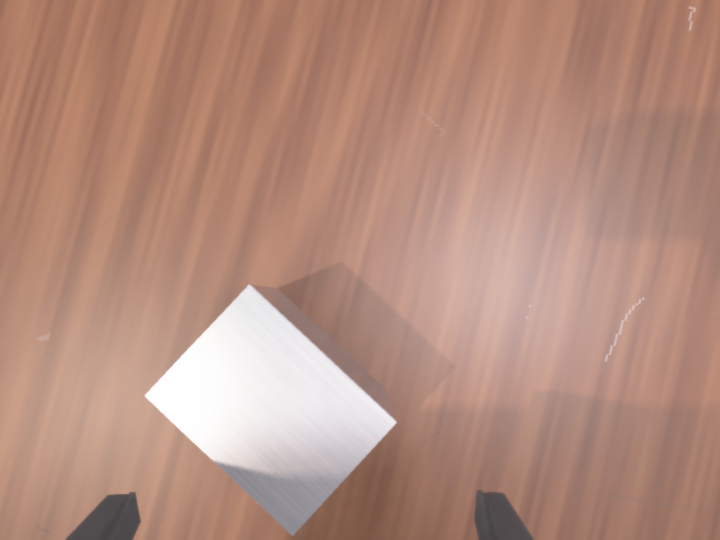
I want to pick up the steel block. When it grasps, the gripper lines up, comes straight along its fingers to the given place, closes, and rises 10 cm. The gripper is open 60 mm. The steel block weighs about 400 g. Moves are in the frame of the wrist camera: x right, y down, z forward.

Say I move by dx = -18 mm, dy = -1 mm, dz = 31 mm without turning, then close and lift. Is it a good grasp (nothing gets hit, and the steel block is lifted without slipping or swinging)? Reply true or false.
false

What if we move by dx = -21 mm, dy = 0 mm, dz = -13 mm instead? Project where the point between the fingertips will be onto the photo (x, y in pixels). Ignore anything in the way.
(162, 537)

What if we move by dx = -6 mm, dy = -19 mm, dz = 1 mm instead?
(275, 400)
